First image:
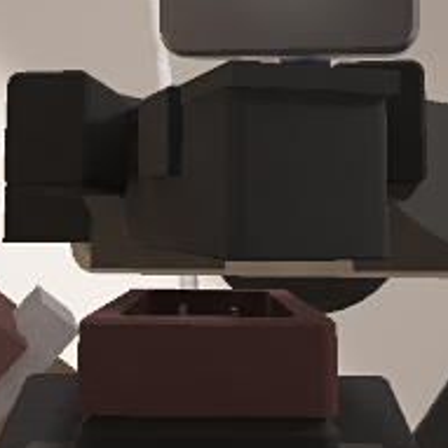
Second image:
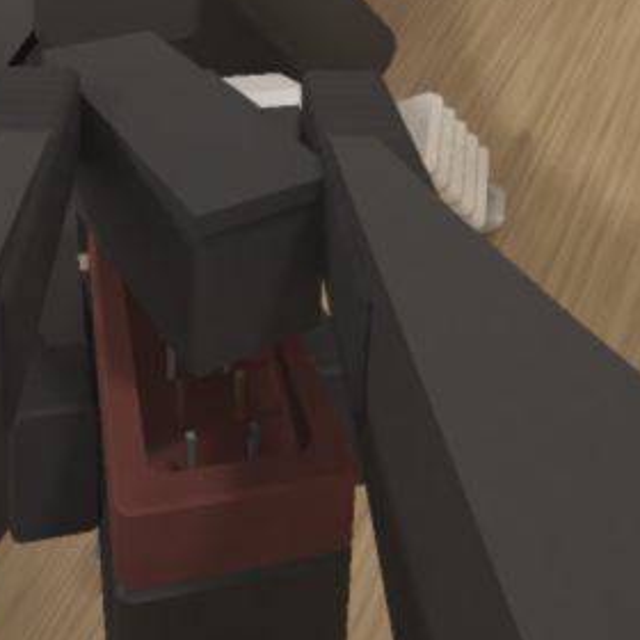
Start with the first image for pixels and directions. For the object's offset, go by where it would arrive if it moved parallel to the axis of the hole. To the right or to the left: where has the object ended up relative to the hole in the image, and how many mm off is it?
To the right, 3 mm
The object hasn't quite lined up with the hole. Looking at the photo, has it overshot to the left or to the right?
It has overshot to the right.
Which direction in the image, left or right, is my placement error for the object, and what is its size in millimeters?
Right, 3 mm
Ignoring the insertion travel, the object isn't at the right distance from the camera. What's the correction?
Move it farther from the camera.
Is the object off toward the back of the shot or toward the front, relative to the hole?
Toward the front
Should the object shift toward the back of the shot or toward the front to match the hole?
Toward the back
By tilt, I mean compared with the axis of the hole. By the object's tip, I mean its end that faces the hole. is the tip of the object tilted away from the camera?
yes
